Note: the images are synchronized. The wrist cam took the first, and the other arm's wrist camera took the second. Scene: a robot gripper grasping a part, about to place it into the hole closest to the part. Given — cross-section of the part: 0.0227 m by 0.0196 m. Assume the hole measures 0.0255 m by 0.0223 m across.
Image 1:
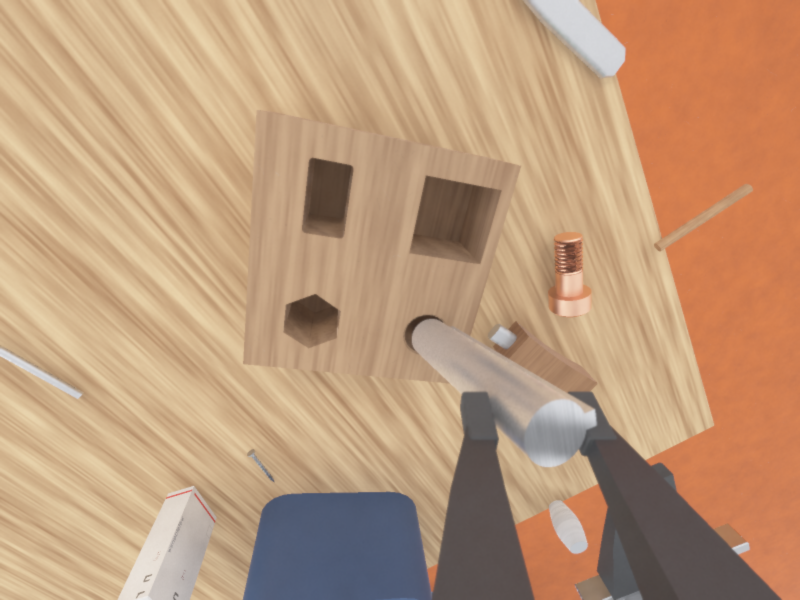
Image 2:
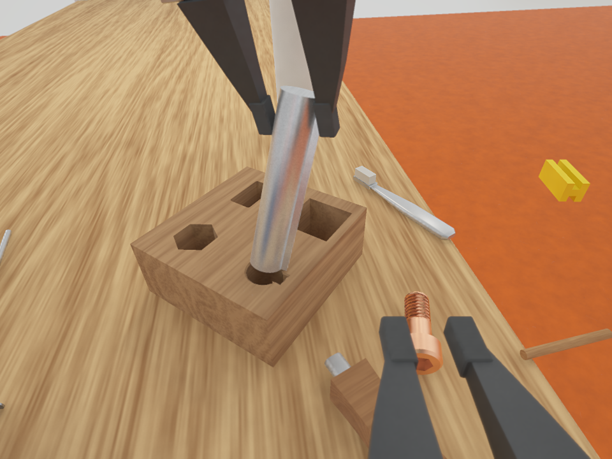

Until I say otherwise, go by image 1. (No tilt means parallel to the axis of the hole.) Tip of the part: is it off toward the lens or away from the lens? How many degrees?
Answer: Away from the lens, 10°
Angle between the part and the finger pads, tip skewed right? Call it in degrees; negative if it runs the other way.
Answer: -16
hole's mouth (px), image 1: [426, 335]
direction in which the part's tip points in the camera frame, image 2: [-0.21, 0.84, 0.49]
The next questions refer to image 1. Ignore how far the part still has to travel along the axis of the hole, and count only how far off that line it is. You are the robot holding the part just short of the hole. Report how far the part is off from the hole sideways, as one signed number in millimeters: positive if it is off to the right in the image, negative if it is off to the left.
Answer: +1.5 mm
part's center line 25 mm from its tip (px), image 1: [449, 352]
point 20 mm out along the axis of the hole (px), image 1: [433, 355]
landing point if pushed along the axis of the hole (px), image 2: [267, 268]
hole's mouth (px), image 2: [264, 270]
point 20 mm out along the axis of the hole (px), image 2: [261, 245]
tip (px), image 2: [266, 262]
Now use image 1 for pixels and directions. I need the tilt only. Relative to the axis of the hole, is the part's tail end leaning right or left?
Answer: right
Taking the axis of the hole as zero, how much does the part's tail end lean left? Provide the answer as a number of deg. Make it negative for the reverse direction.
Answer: -13
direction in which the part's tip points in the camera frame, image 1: [-0.27, -0.17, 0.95]
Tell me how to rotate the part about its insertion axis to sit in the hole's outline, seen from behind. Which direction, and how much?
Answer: Clockwise, 22 degrees
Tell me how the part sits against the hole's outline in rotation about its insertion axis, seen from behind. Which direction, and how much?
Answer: Counterclockwise, 22 degrees
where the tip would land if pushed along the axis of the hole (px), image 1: [428, 332]
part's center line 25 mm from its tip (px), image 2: [273, 226]
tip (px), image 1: [430, 337]
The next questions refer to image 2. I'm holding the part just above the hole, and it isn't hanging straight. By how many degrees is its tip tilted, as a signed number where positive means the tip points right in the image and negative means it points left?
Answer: -15°
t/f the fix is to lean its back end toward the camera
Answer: true
